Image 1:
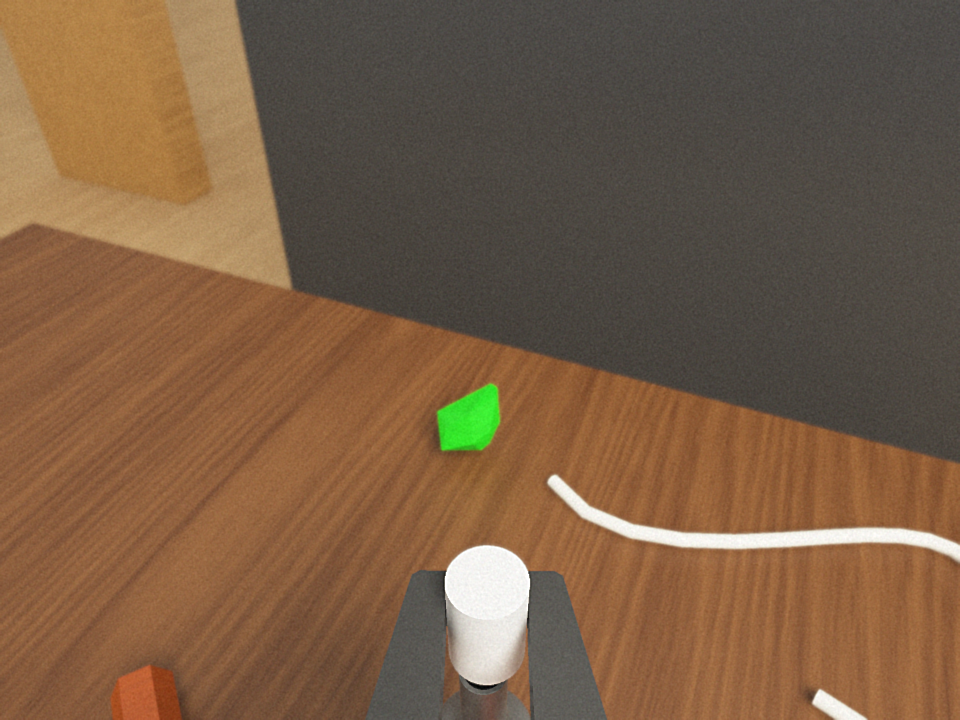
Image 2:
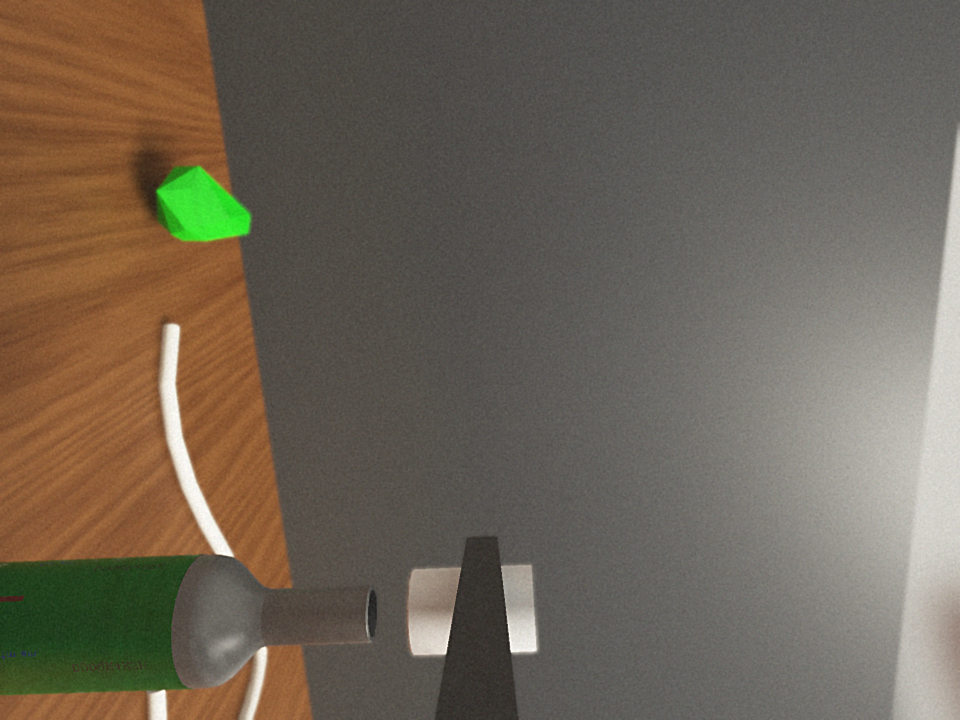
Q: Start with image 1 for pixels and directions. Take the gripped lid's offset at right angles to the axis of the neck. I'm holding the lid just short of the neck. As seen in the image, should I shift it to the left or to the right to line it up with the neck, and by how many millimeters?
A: To the left, 1 mm
